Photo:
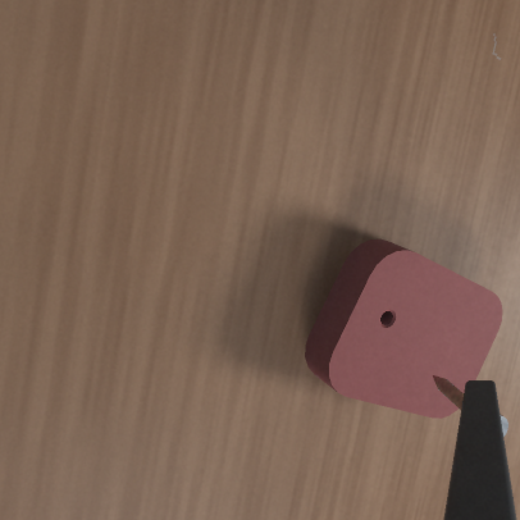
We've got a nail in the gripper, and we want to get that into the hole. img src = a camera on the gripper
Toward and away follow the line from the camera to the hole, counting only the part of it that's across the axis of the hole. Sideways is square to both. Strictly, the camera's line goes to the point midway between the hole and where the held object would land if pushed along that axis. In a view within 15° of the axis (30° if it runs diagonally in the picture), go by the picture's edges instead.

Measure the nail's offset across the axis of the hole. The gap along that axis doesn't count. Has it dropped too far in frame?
Yes

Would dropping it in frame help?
No

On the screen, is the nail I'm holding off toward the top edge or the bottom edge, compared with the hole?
bottom

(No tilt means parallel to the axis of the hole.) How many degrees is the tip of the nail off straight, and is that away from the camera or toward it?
5.9°, away from the camera

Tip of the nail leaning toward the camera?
No

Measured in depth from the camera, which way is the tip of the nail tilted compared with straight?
Away from the camera

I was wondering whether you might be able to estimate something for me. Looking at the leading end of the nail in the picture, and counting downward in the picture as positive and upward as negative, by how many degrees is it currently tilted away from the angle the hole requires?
-6.3°
